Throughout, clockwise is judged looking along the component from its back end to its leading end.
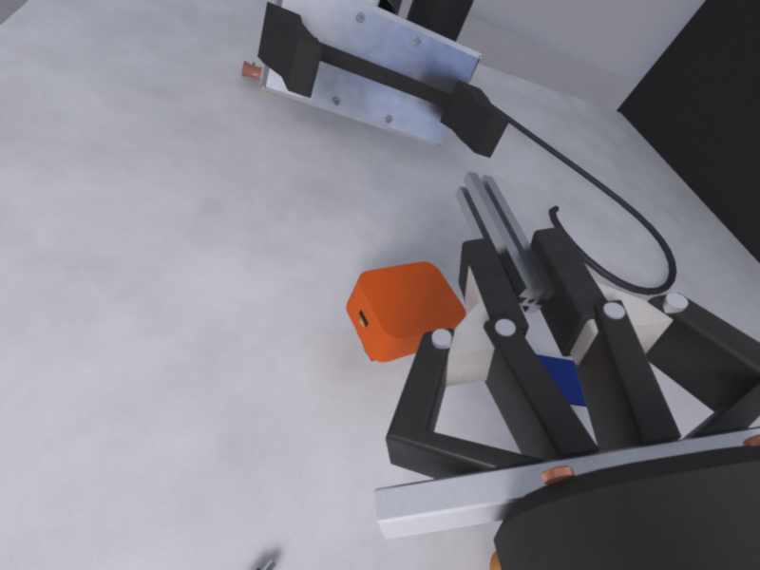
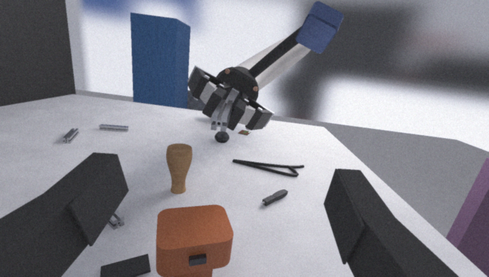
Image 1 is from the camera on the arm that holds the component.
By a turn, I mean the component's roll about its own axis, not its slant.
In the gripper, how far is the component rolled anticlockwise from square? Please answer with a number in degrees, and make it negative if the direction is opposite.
-24

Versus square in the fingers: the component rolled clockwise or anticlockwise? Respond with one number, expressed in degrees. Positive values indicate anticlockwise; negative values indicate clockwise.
-24
